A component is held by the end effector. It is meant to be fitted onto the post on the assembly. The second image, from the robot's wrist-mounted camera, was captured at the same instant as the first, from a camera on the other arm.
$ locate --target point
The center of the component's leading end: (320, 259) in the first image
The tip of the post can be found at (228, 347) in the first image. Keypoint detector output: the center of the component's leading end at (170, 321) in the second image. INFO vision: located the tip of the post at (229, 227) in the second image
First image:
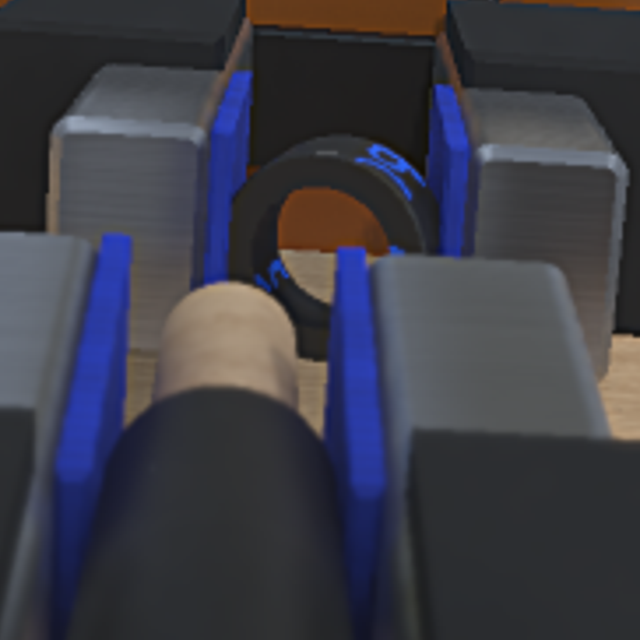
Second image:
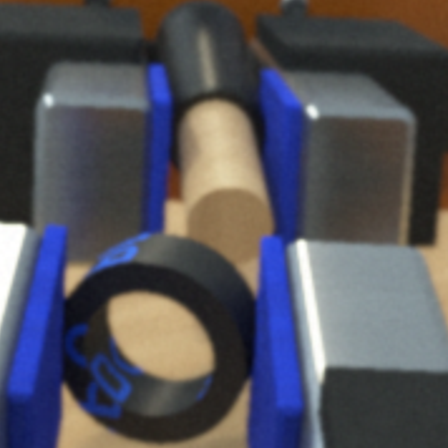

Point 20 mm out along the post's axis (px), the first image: (232, 278)
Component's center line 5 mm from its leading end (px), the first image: (336, 245)
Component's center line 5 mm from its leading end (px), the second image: (155, 343)
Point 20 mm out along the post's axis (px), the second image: (241, 305)
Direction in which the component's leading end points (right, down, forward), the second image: [0.24, -0.33, 0.91]
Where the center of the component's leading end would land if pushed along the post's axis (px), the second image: (164, 219)
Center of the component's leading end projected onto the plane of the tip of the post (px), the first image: (329, 343)

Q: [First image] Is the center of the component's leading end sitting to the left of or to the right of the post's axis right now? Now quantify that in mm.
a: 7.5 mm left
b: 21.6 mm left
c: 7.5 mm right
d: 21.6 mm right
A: c

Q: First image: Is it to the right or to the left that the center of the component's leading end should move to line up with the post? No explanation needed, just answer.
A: Left

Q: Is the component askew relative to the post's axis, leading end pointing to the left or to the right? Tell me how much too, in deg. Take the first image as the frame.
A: Left, 17.6 degrees

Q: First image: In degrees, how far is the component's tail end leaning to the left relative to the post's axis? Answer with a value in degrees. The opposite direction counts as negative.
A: -17.6
